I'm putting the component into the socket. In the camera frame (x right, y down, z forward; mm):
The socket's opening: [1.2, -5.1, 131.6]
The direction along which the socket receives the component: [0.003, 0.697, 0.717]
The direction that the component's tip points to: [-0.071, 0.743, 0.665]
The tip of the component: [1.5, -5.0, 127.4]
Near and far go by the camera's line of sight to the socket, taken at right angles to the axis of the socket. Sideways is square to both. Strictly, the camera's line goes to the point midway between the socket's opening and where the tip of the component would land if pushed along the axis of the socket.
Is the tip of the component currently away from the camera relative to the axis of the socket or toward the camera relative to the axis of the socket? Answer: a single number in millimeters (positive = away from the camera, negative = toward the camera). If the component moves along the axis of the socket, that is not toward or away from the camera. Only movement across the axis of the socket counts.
-3.0

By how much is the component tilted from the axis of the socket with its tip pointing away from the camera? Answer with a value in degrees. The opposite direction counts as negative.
-4

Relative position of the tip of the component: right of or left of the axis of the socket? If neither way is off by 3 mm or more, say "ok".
ok

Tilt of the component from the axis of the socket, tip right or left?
left
